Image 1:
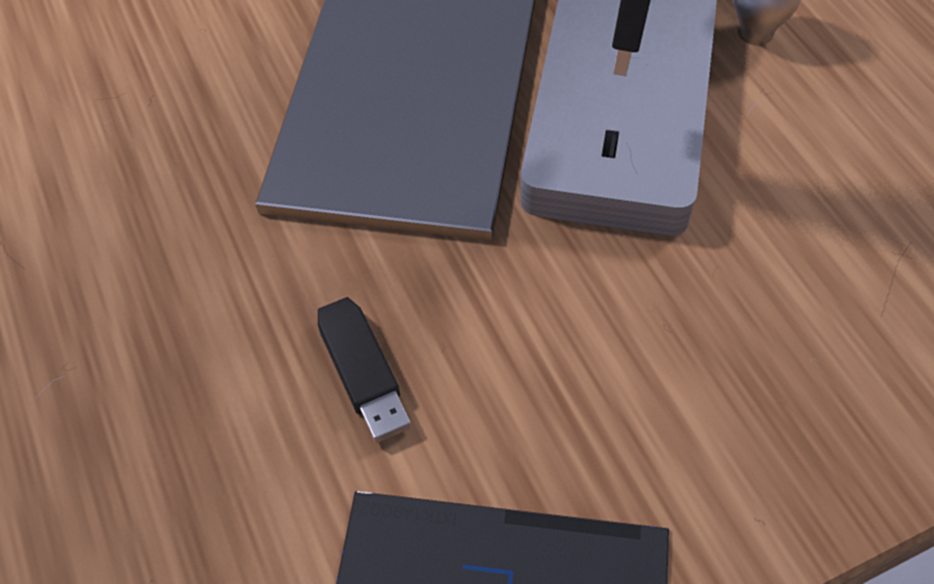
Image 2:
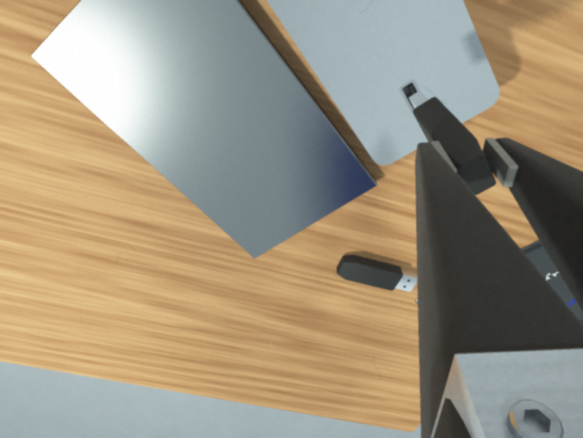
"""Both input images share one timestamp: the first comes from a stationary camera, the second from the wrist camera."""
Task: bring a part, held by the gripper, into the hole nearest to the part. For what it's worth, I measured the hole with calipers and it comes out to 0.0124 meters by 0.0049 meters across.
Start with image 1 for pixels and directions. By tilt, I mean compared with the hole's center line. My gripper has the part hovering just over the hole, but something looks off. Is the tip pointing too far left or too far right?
Too far left.

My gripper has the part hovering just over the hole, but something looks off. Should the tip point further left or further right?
Further right.

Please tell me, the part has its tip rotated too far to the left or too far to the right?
Too far to the left.

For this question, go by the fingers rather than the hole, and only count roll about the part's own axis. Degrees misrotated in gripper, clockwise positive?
-31°

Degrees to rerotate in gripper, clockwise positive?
+31°

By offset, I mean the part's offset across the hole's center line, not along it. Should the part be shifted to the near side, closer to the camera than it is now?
Yes

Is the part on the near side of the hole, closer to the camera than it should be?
No
